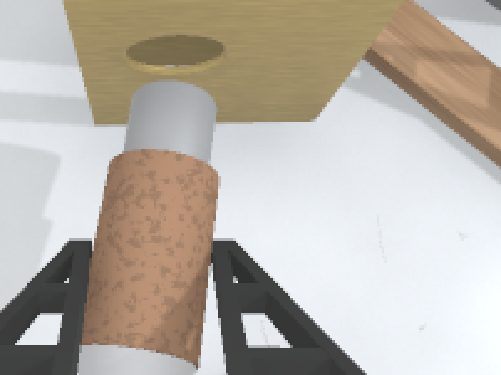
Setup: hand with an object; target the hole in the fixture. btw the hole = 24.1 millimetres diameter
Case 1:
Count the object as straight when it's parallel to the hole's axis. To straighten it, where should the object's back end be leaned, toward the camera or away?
It should be leaned away from the camera.
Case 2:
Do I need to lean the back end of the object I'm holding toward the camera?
No.
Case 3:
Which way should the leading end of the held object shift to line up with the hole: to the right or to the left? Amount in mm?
0 mm
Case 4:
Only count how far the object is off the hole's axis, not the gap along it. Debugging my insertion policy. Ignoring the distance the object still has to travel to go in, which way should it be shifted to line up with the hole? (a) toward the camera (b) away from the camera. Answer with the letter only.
a
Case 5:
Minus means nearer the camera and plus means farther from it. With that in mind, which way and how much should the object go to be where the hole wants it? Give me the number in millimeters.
-4 mm
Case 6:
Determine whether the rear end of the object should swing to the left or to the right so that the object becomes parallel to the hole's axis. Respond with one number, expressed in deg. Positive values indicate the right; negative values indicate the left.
8
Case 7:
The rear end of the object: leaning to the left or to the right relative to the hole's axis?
Left
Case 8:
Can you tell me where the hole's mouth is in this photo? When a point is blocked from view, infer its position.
(175, 56)
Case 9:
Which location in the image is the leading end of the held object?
(174, 101)
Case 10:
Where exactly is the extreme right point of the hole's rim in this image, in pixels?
(224, 53)
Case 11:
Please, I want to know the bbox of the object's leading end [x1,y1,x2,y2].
[134, 80, 215, 121]
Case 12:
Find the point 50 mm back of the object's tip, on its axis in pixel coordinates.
(145, 295)
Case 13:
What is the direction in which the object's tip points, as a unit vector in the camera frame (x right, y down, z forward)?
[0.16, -0.94, 0.31]
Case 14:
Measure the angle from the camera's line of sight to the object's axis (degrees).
61°
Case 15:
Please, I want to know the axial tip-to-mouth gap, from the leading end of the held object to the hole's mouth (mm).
10 mm
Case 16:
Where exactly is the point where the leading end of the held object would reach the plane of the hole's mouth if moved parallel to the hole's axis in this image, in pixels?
(173, 61)
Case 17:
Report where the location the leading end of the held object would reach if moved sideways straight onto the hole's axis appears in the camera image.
(176, 97)
